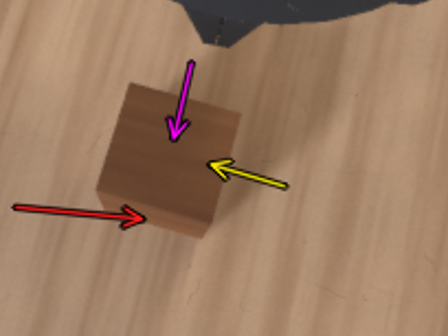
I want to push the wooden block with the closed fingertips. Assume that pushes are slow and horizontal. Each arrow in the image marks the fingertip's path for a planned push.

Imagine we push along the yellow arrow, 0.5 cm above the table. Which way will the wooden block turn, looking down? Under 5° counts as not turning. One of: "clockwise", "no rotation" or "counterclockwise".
counterclockwise
